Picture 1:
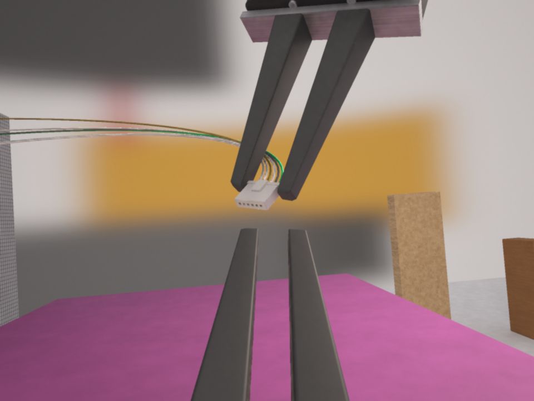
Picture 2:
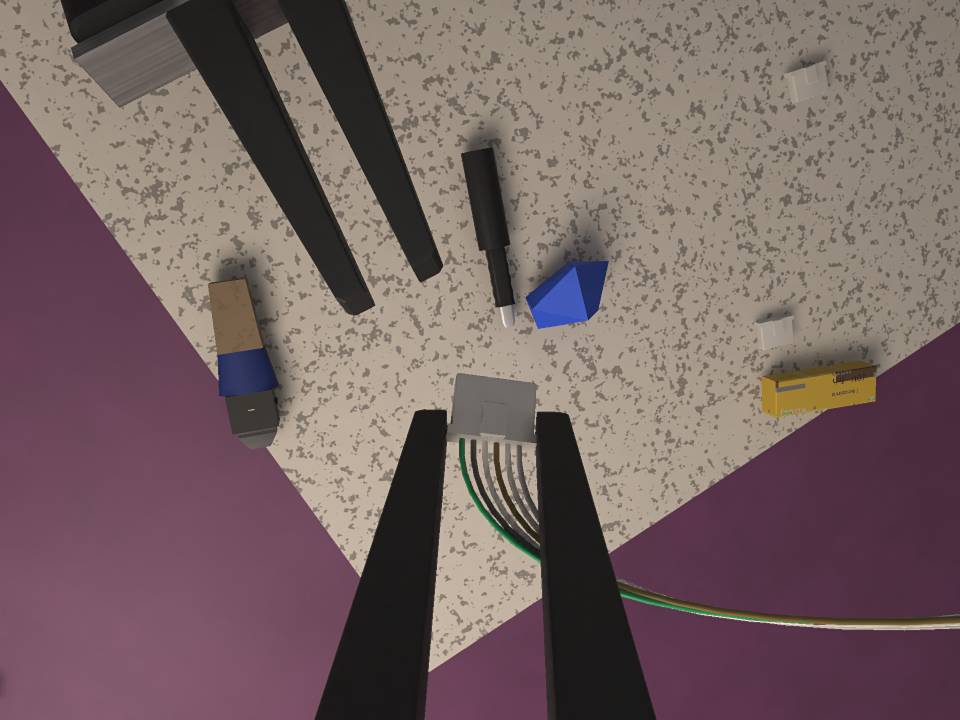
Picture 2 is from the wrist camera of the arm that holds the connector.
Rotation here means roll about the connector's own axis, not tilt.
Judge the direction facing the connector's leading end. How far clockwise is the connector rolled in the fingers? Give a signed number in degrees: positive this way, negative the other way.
-8
